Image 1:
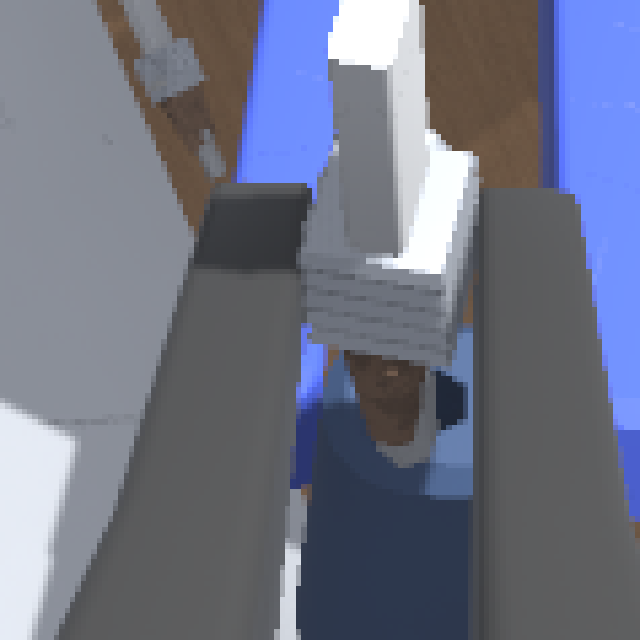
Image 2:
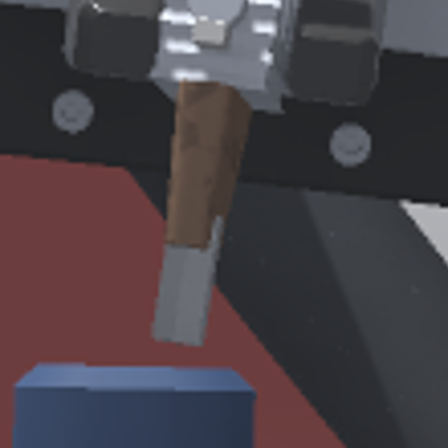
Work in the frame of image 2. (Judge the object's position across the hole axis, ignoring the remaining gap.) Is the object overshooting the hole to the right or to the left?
right
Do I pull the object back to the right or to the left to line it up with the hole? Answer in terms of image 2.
left
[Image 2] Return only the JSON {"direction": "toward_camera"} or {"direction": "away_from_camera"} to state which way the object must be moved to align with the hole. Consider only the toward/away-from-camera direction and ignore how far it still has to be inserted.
{"direction": "toward_camera"}
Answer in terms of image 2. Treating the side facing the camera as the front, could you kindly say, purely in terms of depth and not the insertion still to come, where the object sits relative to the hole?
Behind it
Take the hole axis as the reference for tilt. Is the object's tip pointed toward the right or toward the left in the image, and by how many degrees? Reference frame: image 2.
Toward the left, 7.3°
